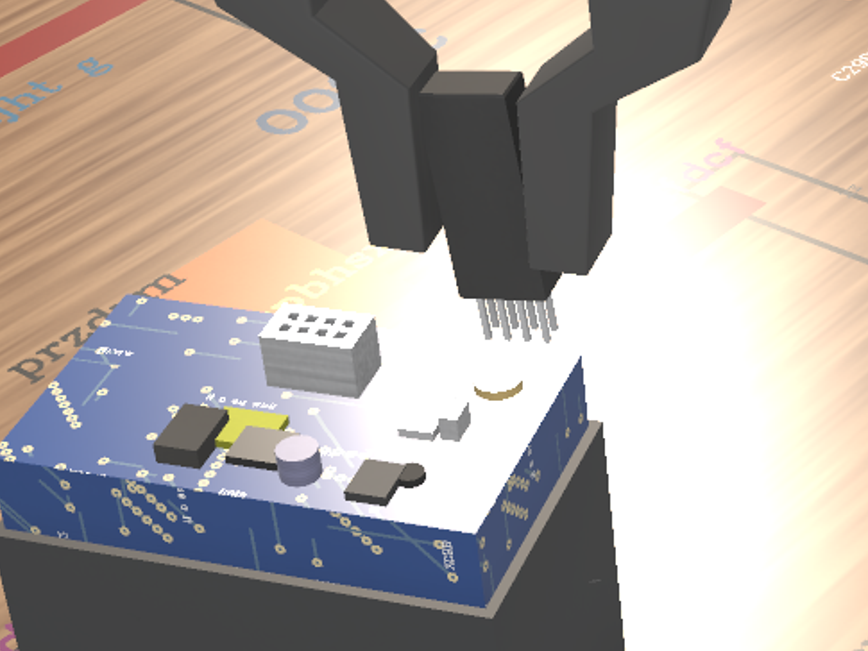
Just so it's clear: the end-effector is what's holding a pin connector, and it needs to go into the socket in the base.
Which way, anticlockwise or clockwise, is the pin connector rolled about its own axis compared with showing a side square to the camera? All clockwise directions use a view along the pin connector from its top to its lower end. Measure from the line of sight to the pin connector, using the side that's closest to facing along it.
clockwise

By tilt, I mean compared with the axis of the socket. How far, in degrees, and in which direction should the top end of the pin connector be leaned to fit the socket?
4° to the right

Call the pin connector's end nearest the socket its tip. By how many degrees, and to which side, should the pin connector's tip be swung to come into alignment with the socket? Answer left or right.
4 degrees, left

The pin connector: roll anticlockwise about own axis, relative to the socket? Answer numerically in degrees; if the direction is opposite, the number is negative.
1

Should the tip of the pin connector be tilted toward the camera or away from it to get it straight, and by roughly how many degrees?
Away from the camera, 3°

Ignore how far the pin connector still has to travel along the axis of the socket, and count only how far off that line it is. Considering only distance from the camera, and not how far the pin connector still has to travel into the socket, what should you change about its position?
Move it farther from the camera

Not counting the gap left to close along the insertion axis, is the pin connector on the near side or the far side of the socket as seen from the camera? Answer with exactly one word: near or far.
near
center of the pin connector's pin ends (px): [521, 333]
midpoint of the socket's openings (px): [316, 325]
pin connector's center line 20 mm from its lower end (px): [491, 191]
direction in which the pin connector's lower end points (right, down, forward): [0.16, 0.86, 0.49]
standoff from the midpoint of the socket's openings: 5 mm
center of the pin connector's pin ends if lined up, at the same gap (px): [311, 294]
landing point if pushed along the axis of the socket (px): [525, 366]
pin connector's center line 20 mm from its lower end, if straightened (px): [505, 193]
